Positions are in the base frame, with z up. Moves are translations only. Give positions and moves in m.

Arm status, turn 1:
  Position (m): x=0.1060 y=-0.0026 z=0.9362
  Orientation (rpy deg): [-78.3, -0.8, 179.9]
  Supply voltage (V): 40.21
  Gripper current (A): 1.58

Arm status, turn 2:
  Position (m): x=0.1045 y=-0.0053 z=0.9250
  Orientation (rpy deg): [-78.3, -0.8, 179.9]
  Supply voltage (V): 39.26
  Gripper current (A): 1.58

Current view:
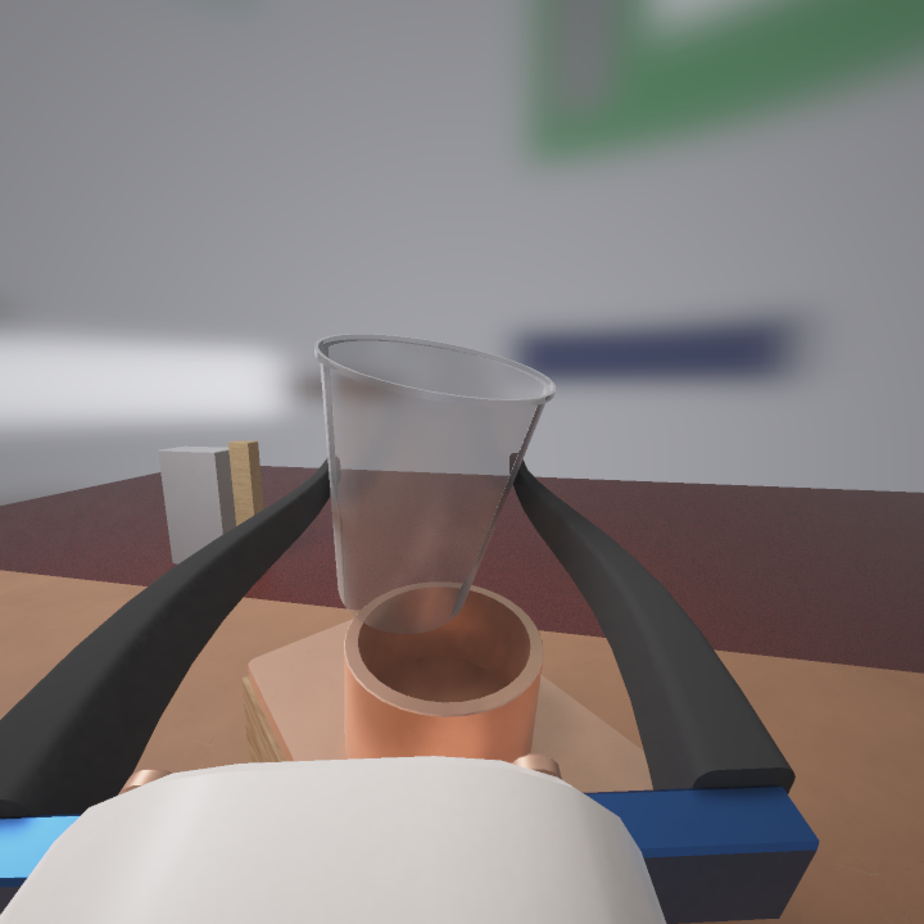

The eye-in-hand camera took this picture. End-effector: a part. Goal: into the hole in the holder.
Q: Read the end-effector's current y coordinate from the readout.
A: -0.0053

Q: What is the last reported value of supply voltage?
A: 39.26 V

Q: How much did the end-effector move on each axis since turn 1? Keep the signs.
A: x=-0.0015 y=-0.0027 z=-0.0112
